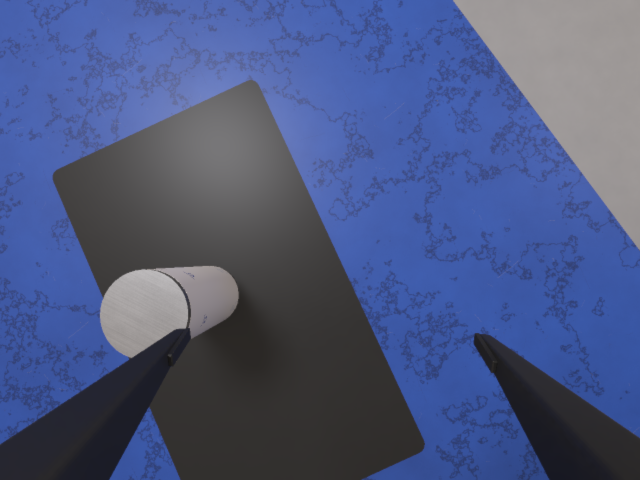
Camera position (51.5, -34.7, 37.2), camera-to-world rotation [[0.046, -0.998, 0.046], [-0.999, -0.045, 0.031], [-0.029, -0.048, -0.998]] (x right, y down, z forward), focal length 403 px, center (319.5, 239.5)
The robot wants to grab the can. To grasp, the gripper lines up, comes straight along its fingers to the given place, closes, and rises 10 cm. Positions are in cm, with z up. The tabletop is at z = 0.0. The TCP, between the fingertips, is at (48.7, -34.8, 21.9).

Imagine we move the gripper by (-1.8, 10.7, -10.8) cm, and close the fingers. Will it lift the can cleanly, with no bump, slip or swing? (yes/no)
yes
